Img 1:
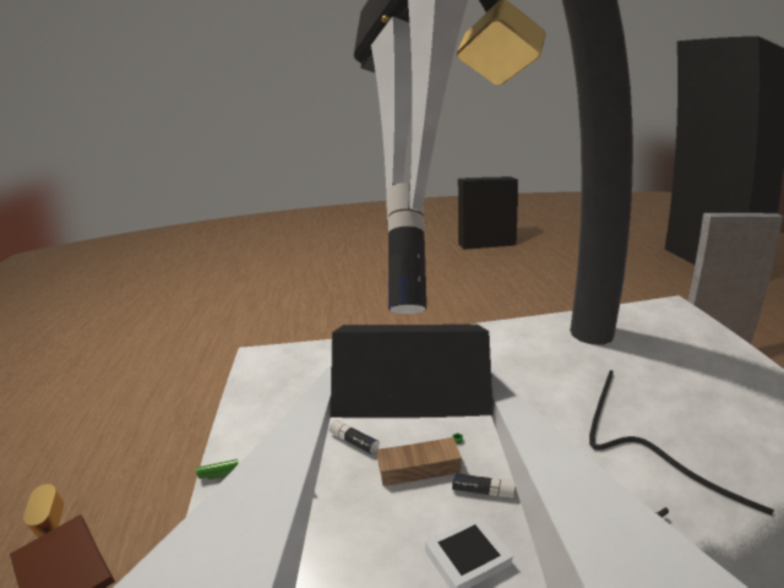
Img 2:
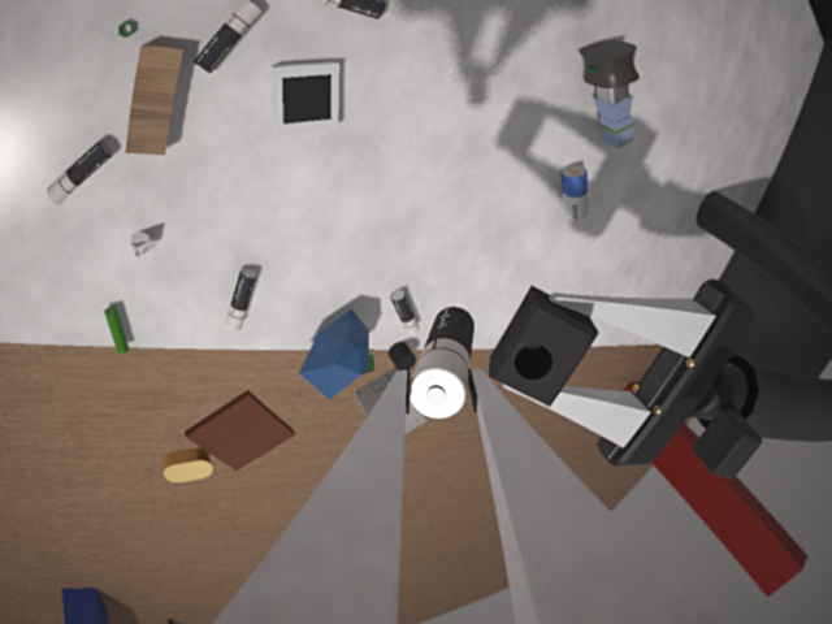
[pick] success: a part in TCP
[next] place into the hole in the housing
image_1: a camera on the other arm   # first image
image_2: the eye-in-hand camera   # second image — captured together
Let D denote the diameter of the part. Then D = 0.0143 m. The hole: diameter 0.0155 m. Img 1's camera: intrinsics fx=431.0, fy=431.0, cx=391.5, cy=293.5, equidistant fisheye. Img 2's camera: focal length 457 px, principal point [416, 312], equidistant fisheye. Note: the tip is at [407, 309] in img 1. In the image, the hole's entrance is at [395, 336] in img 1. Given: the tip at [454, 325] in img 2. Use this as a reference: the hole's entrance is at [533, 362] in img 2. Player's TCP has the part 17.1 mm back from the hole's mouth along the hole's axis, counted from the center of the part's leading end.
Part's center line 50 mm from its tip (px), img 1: [405, 191]
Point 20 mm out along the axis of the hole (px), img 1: [394, 268]
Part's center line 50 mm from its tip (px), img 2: [436, 394]
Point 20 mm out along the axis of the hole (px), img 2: [537, 385]
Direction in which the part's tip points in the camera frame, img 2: [0.16, -0.31, 0.94]
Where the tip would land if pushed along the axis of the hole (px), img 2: [457, 310]
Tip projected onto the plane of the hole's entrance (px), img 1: [408, 355]

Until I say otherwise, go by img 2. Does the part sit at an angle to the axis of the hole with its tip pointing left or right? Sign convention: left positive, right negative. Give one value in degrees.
0

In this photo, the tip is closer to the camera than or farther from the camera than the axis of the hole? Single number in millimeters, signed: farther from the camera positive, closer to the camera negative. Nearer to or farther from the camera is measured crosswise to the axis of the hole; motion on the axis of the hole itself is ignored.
-22

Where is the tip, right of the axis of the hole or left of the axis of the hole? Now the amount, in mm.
Left, 29 mm

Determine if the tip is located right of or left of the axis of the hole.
Left
